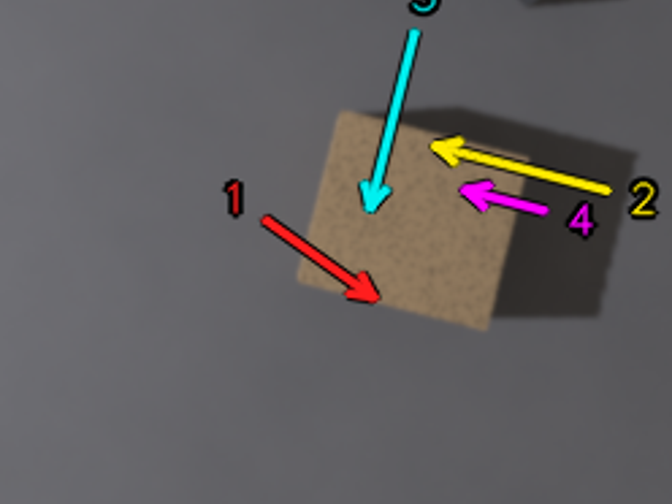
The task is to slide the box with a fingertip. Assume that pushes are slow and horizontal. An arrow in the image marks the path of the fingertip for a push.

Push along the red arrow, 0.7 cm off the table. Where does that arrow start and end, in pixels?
From (266, 220) to (373, 297)

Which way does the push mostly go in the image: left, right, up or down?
right

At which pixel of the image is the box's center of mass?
(409, 217)

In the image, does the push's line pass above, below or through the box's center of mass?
Below it

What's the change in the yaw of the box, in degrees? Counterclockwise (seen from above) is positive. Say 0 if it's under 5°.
36
